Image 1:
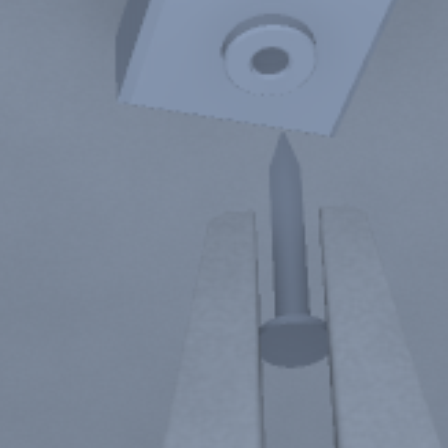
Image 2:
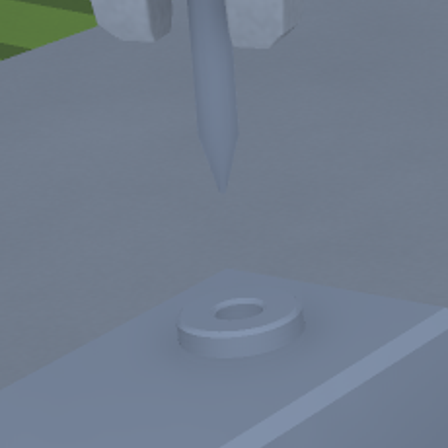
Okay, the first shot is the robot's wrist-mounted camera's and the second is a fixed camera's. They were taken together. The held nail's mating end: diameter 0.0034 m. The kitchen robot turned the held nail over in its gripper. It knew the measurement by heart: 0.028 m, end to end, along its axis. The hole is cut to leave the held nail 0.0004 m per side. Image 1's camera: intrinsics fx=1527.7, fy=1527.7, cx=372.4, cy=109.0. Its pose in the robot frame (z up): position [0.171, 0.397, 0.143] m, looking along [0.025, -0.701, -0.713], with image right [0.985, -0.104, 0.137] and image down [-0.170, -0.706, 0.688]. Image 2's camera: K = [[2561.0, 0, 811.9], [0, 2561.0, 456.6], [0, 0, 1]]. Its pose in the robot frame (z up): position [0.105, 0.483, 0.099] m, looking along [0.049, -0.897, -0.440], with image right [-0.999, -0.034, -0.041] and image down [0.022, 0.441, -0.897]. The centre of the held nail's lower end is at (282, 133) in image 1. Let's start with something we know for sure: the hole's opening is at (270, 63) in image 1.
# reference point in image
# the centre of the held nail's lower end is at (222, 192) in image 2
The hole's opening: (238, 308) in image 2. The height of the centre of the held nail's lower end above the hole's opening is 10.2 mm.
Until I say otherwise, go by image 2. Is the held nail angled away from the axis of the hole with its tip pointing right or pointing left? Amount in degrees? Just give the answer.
4.1 degrees left
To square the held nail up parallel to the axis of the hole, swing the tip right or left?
Right
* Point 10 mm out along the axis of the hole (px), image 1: (278, 124)
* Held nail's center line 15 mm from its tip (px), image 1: (288, 241)
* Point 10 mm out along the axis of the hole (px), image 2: (221, 199)
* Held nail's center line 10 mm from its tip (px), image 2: (214, 78)
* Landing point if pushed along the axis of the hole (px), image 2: (239, 303)
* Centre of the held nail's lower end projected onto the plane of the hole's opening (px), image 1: (274, 71)
